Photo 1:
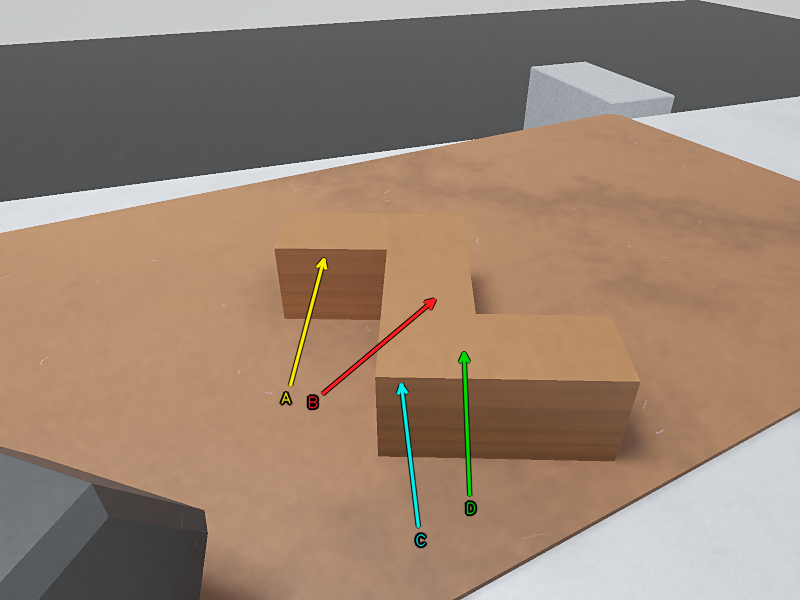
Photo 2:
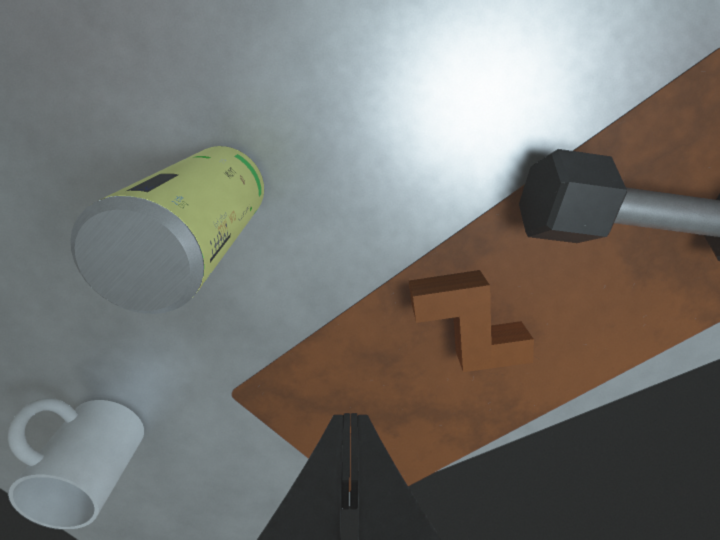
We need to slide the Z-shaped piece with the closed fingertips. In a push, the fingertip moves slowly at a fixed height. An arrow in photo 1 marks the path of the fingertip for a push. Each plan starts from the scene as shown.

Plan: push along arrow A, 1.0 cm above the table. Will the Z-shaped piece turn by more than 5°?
Yes.

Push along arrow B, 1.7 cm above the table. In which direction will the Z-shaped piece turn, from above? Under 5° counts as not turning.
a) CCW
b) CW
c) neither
a
